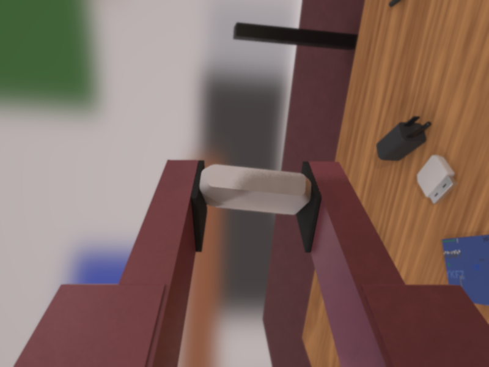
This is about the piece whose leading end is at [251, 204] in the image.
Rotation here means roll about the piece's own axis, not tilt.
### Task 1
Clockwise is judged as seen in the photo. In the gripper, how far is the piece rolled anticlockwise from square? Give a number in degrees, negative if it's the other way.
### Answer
-6
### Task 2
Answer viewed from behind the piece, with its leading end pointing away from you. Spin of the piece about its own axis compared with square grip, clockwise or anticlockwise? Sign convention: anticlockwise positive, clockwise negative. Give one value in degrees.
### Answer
-6
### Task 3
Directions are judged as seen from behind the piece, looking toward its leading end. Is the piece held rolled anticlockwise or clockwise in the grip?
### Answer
Clockwise
